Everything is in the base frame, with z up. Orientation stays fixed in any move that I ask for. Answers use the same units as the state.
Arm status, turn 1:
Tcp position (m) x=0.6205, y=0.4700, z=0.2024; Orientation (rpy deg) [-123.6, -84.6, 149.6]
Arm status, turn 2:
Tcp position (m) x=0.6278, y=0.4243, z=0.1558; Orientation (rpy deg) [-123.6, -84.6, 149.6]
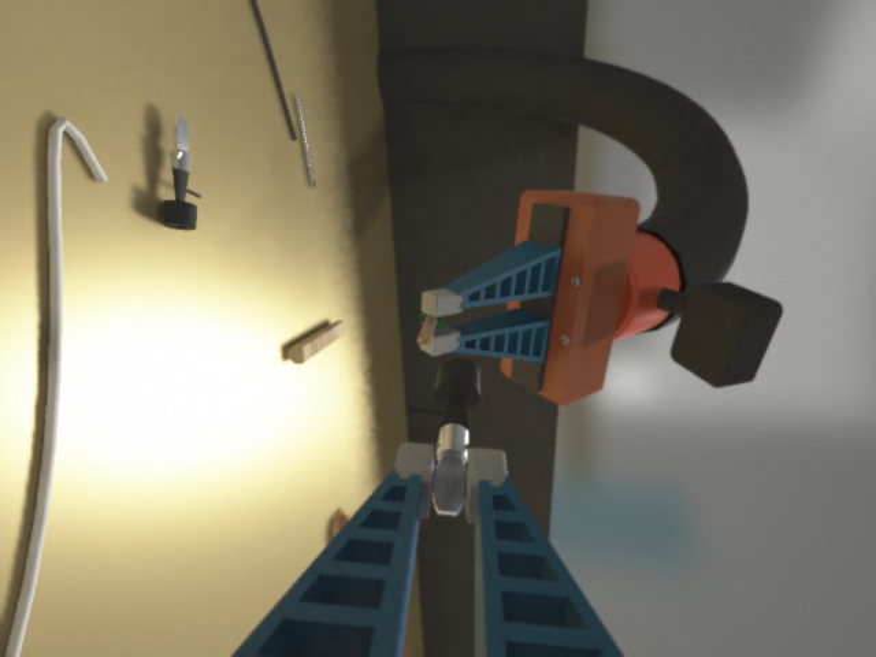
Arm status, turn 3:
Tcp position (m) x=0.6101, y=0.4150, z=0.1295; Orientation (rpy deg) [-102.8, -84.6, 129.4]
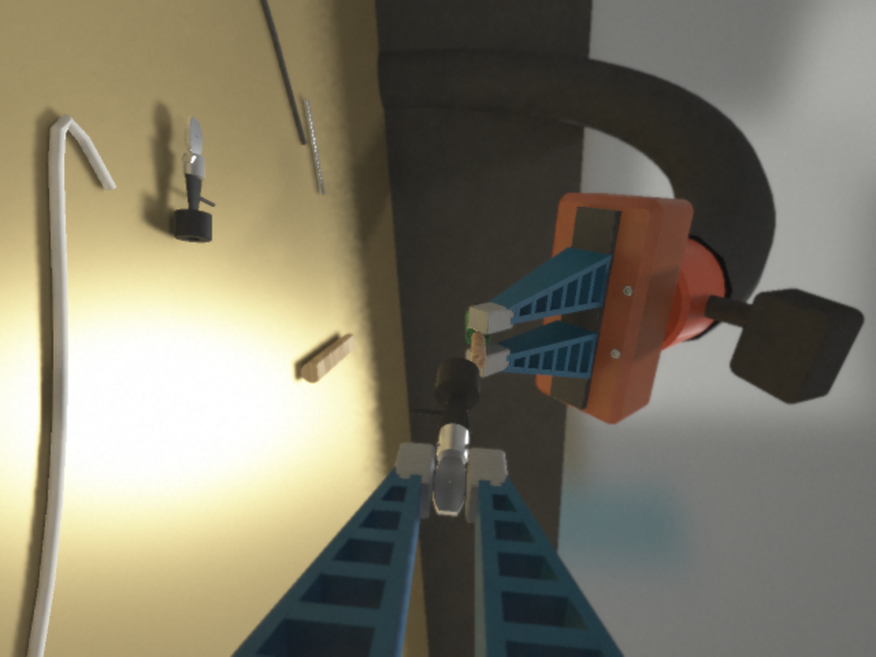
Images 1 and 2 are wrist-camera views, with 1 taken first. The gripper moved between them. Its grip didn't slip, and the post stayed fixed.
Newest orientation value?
[-102.8, -84.6, 129.4]
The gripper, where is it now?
x=0.6101, y=0.4150, z=0.1295
